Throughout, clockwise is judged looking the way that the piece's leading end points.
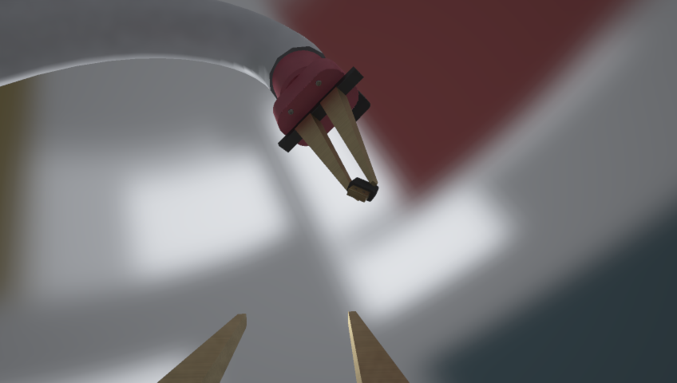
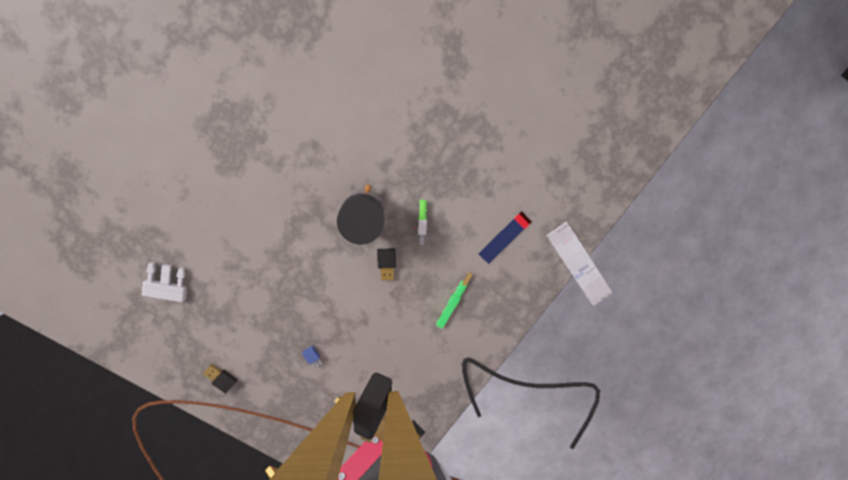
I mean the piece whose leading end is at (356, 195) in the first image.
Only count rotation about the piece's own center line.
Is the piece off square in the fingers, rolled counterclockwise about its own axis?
No
